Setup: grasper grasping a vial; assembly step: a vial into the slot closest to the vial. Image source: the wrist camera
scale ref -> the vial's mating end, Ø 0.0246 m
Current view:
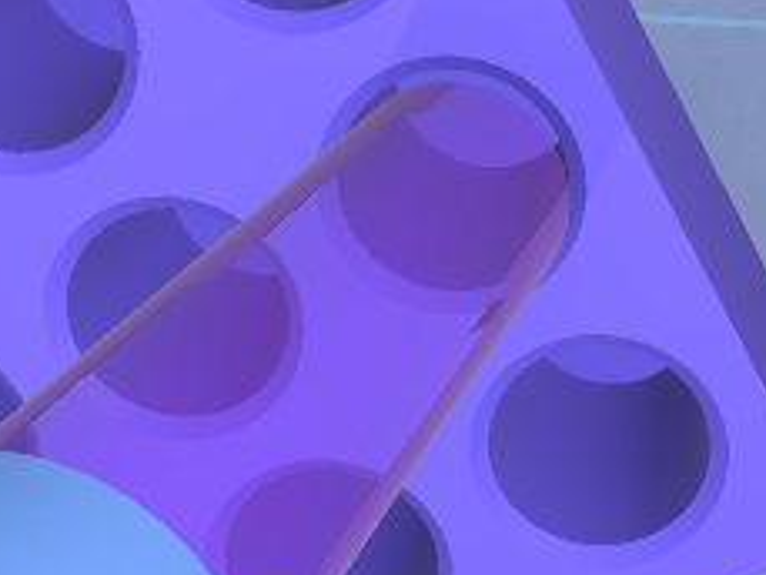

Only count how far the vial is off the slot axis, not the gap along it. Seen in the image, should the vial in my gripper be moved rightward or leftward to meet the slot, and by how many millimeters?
Leftward, 1 mm
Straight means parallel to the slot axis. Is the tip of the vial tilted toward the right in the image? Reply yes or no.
yes
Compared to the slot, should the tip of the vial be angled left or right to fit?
Left.
